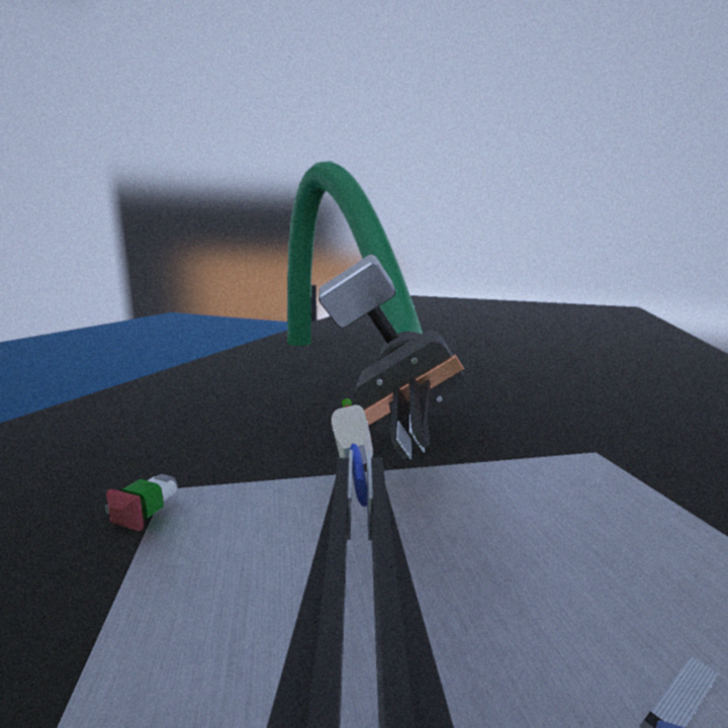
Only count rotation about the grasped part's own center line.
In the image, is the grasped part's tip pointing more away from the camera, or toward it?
away
